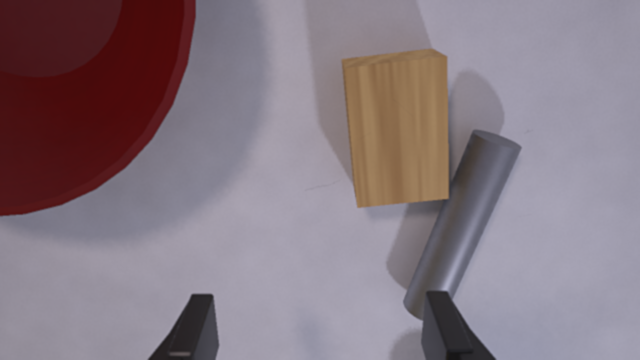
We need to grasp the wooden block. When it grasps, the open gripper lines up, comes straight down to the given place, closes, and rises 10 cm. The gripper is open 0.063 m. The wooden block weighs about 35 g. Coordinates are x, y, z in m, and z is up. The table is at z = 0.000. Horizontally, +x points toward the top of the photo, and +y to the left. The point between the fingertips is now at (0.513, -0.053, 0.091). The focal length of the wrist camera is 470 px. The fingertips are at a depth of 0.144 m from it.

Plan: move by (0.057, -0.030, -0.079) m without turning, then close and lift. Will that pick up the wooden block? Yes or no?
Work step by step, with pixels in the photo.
Open fingertips: (313, 82) and (465, 81)
Their height above the table: 0.011 m
Way in: clear.
The fingers overlap it by 0.013 m from their tips.
Width at the pads: 0.040 m
Once gripped, the pads press on it head-on.
Weight: about 35 g
Center of mass: (394, 128), 0.021 m horizontally from the middle of where it's gripped
The pads can hold that.
Answer: Yes

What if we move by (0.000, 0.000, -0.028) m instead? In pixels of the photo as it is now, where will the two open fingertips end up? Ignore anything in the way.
(231, 269) and (406, 267)
